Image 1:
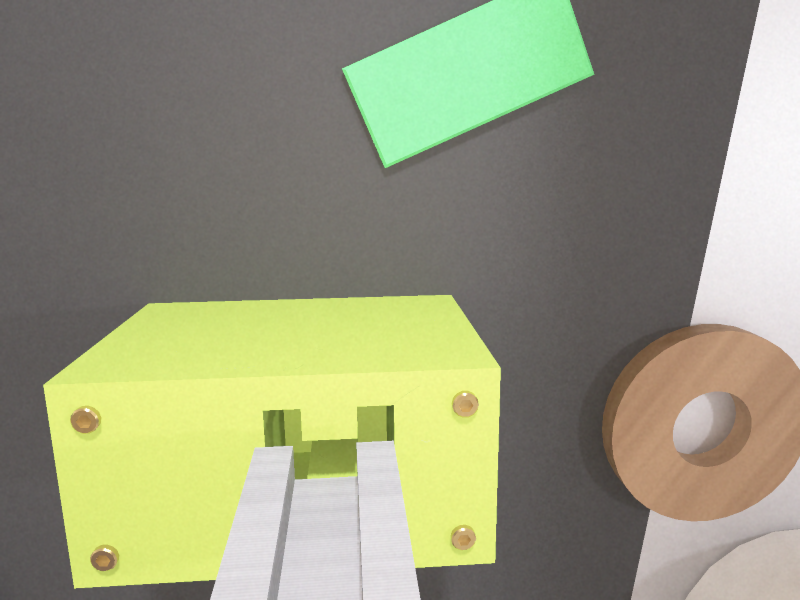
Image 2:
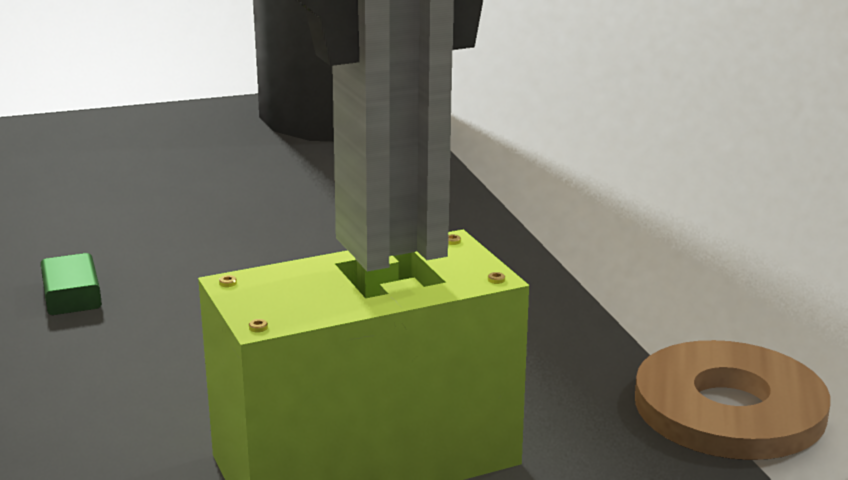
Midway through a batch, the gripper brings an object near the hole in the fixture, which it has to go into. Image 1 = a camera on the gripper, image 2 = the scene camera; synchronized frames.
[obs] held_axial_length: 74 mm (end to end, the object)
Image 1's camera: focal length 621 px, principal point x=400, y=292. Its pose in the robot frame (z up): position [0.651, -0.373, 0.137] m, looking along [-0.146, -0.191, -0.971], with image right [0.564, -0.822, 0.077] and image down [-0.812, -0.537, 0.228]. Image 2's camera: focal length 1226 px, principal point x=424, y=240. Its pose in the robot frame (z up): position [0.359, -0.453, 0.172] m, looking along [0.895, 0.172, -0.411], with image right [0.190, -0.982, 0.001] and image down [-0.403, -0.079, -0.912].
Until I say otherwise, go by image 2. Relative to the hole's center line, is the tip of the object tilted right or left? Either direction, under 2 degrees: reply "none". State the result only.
none
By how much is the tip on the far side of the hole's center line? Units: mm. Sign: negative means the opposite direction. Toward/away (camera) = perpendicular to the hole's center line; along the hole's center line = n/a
-2.0
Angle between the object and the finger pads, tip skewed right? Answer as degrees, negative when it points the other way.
-1
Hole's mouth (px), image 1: x=331, y=467
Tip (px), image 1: x=327, y=505
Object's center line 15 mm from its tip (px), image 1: x=324, y=574
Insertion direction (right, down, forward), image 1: [-0.08, -0.23, 0.97]
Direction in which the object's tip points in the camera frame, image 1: [-0.09, -0.23, 0.97]
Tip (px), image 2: x=391, y=247
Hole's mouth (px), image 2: x=389, y=272
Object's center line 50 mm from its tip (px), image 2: x=391, y=31
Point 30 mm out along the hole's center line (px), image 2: x=388, y=150
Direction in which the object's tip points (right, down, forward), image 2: [-0.01, 0.91, 0.41]
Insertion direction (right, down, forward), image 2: [0.00, 0.91, 0.41]
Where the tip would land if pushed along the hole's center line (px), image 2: x=391, y=276
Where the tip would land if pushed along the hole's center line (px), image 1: x=329, y=479
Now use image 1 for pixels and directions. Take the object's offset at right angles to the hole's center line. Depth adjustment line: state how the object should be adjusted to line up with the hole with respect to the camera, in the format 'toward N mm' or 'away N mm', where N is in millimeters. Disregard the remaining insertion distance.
toward 2.1 mm
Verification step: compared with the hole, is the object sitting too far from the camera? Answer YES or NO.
YES
